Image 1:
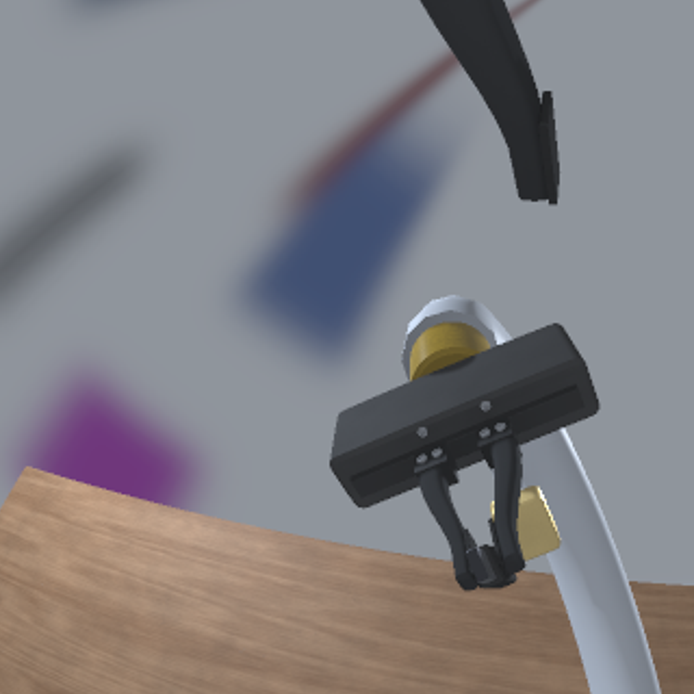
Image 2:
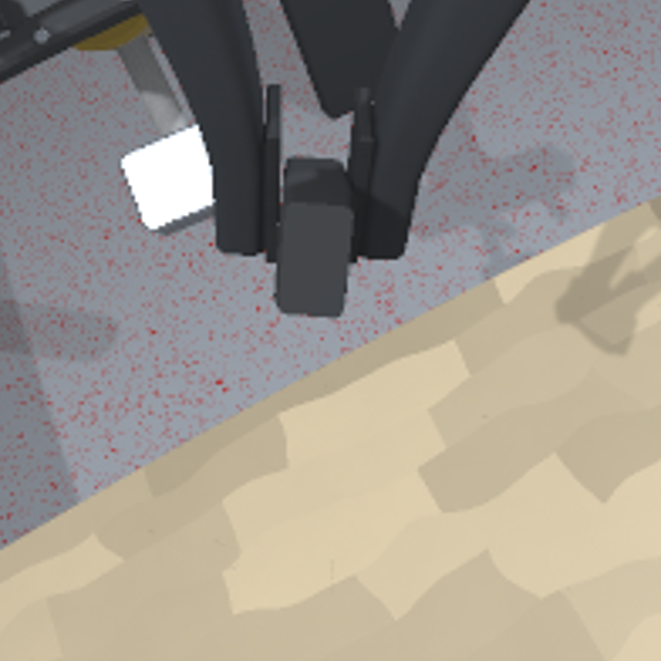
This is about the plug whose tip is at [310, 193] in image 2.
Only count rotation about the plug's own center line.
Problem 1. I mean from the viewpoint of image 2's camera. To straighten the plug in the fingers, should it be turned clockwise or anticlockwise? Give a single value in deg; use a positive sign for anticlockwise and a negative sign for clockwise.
2.9

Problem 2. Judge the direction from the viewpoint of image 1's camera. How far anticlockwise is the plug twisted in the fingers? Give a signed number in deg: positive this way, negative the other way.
2.9
